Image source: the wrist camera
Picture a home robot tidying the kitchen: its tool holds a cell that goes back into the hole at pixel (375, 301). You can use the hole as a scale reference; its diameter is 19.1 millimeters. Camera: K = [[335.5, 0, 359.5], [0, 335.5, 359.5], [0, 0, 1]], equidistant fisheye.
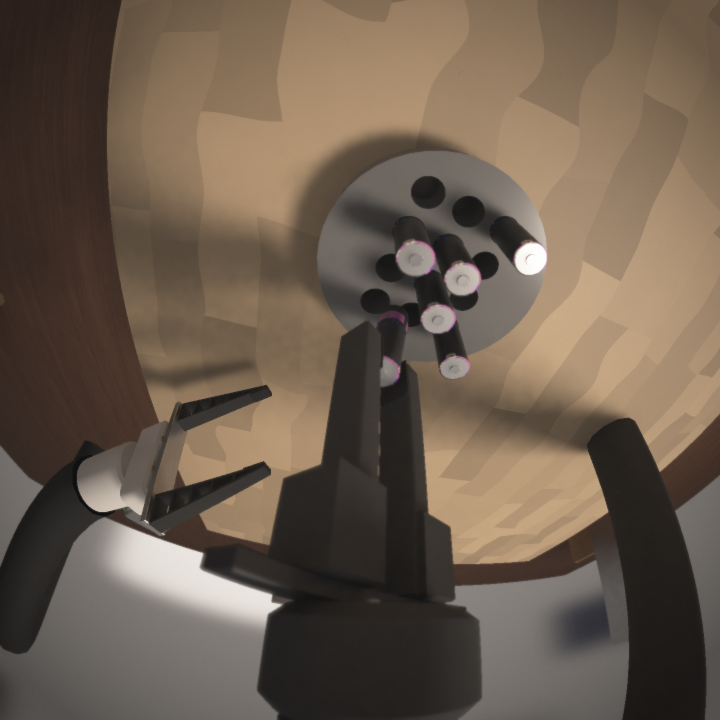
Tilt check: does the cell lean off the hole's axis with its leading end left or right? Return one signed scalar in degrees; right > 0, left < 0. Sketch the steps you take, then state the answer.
Leading end at x=394, y=317
50 mm back along its center line: x=384, y=356
If it were straight, that would be at x=396, y=369
The difference has a component of 12.7 px left
At about 1.91 px/mm, that's 12.7 / 1.91 = 6.6 mm
Its tail end leans asin(6.6 / 50) = 8° that way, so its leading end points right
Answer: 8
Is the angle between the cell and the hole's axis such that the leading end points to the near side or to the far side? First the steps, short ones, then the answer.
Leading end at x=394, y=317
50 mm back along its center line: x=384, y=356
If it were straight, that would be at x=396, y=369
The difference has a component of 11.7 px to the near side
At about 1.44 px/mm, that's 11.7 / 1.44 = 8.1 mm
Its tail end leans asin(8.1 / 50) = 9° that way, so its leading end points to the far side
Answer: far side
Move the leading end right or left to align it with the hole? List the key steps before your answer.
Leading end at x=394, y=317, hole at x=375, y=301
Gap along the axis ≈ 1.9 mm
Pushed straight in, it lands at x=394, y=316
Its miss has a component of 19.1 px right
Scale that way ≈ 1.56 px/mm
Offset = 19.1 / 1.56 = 12.2 mm
Answer: left
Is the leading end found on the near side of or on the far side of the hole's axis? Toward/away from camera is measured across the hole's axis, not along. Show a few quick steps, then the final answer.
Leading end at x=394, y=317, hole at x=375, y=301
Gap along the axis ≈ 1.9 mm
Pushed straight in, it lands at x=394, y=316
Its miss has a component of 14.7 px to the far side
Scale that way ≈ 1.32 px/mm
Offset = 14.7 / 1.32 = 11.1 mm
Answer: far side
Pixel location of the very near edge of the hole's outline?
x=374, y=288
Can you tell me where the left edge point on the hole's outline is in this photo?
x=360, y=301
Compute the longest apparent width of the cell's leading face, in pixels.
28 px
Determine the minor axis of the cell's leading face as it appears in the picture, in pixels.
25 px
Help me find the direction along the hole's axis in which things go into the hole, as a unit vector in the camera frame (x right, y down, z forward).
[0.06, -0.65, 0.76]
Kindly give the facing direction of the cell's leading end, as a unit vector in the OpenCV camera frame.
[0.19, -0.51, 0.84]
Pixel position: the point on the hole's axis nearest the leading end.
x=375, y=303
